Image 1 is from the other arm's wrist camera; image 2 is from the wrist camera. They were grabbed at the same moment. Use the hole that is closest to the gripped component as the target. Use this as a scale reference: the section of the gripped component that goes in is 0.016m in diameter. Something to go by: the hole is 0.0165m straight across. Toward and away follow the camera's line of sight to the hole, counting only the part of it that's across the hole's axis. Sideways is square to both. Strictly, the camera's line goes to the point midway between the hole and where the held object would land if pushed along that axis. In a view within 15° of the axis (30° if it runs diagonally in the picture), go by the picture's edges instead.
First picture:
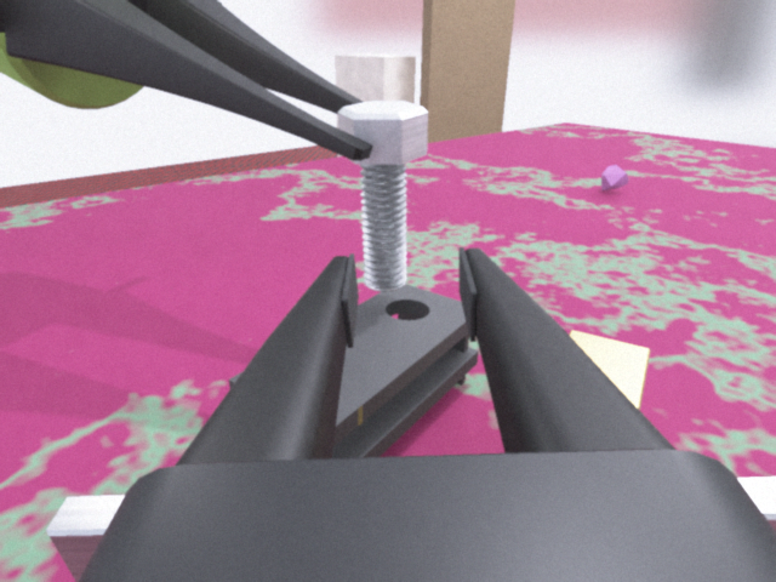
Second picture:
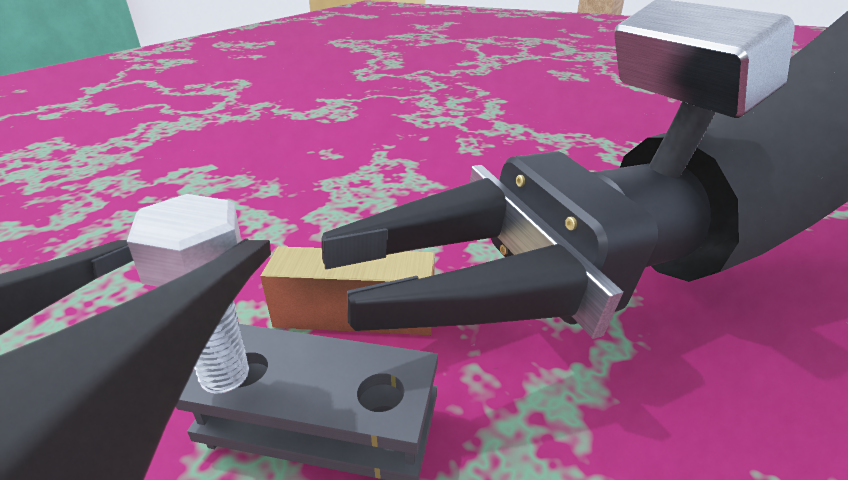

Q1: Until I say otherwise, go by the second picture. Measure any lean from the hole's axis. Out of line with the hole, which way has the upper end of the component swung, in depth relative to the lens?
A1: Toward the lens
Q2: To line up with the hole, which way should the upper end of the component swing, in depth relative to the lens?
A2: Away from the lens
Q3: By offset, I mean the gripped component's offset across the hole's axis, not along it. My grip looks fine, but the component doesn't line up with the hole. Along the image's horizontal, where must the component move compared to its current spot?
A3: To the right of it.
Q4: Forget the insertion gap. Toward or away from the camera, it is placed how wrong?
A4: Too much toward the camera
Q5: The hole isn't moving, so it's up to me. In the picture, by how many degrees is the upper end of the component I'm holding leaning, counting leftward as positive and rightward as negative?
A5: -3°
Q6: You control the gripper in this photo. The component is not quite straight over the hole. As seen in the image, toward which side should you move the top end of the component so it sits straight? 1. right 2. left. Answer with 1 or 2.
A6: 2
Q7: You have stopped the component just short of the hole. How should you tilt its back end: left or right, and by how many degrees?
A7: Left, 3°
